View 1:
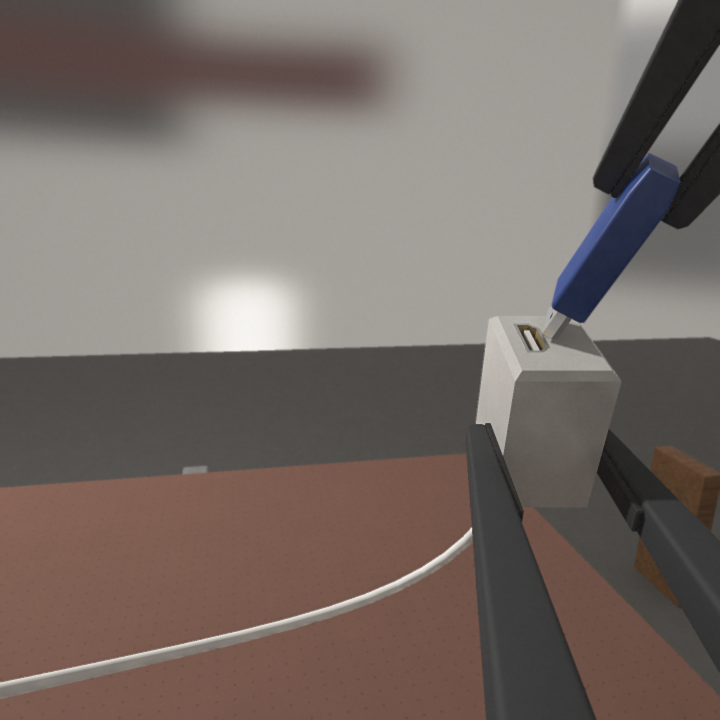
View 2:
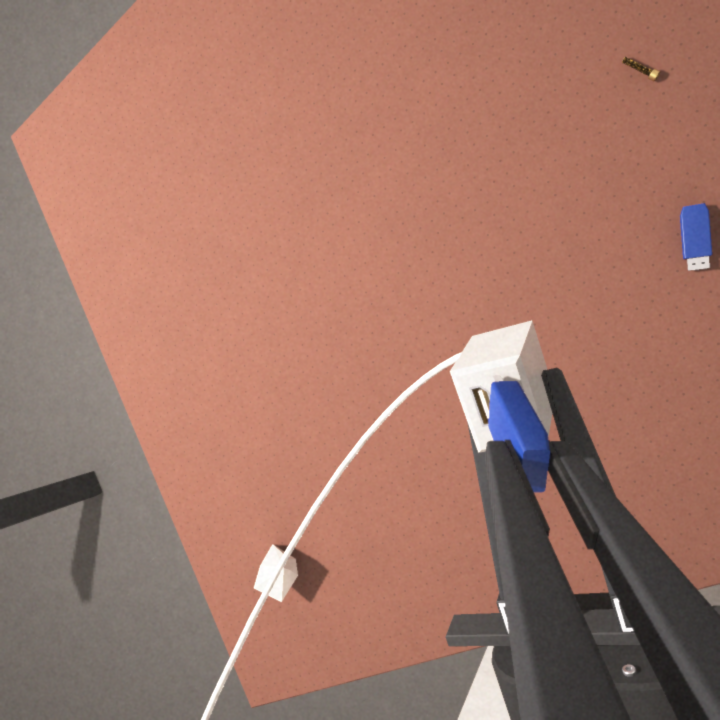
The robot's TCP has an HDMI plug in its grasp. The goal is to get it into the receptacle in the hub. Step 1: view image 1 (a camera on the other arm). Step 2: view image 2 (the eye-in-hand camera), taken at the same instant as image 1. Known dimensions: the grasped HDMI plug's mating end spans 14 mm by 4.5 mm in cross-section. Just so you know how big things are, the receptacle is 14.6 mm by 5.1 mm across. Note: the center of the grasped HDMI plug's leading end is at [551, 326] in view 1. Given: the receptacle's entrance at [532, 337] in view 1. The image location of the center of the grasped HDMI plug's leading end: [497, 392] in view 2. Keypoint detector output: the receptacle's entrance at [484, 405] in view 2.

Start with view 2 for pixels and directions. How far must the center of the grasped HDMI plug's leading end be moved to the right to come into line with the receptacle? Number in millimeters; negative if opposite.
-2

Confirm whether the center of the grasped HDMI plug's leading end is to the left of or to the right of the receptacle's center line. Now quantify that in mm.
2 mm right

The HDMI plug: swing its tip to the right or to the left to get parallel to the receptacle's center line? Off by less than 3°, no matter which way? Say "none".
right

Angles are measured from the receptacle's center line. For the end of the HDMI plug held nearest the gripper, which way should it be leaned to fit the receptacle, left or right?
left

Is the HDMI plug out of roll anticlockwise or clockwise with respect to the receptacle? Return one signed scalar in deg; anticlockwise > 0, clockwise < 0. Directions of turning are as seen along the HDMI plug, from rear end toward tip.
-21

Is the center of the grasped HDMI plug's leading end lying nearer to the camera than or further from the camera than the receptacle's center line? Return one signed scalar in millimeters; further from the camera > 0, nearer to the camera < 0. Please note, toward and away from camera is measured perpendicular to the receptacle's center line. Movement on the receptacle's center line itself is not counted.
-7

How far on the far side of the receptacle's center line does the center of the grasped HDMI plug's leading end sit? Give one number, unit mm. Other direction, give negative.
-7
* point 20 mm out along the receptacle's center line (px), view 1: [544, 268]
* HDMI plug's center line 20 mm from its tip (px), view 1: [592, 267]
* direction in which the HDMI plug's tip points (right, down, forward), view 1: [-0.32, 0.71, 0.63]
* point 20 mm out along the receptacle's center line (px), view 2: [473, 430]
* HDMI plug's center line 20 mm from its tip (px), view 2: [510, 421]
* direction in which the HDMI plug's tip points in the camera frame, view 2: [-0.01, -0.41, 0.91]
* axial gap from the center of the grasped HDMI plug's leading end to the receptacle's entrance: 1 mm
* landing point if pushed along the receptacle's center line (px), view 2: [497, 391]
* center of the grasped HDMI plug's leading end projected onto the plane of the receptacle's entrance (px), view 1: [551, 330]

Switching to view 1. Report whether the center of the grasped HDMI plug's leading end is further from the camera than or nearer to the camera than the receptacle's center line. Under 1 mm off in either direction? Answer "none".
further

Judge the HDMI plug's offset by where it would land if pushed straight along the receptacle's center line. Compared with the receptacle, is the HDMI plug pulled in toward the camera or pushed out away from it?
Pushed out
